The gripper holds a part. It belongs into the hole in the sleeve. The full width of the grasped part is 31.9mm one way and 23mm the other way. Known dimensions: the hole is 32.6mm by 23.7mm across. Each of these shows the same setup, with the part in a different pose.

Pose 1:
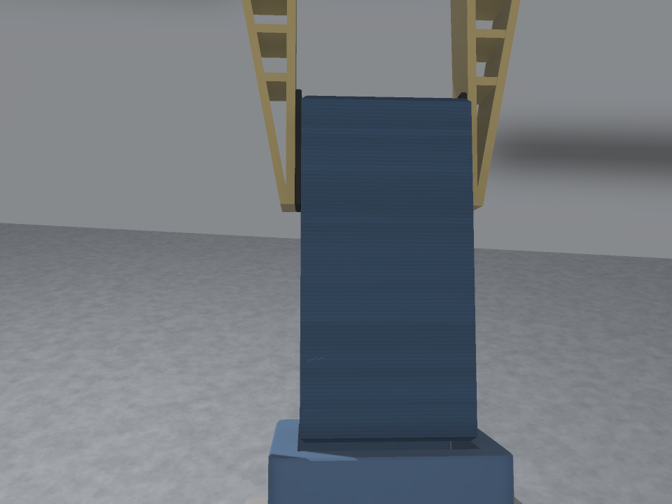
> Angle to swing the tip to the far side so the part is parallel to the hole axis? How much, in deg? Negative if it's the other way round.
0

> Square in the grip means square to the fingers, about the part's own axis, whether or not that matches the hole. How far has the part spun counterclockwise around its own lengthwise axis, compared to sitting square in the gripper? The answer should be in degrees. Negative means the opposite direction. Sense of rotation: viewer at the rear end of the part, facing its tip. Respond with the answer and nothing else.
0

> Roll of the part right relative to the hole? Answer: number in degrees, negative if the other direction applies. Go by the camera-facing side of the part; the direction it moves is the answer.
0

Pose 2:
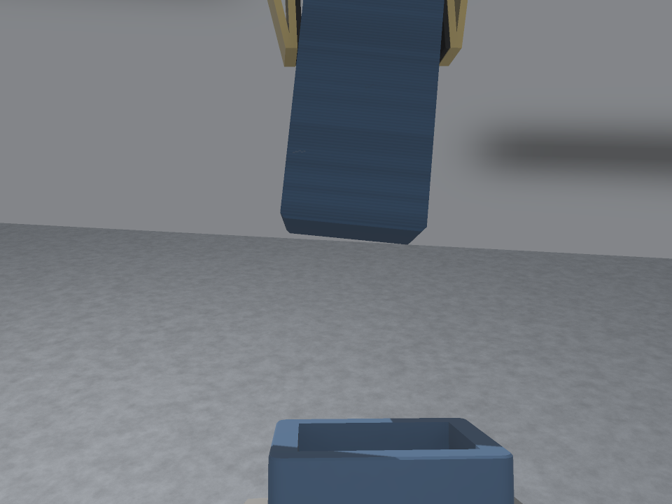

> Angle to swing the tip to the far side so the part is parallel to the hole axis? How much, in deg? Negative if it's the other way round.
3

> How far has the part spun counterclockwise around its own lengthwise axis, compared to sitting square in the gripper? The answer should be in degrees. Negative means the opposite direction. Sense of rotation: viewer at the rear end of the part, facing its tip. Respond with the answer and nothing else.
-5

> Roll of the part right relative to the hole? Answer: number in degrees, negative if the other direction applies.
-2
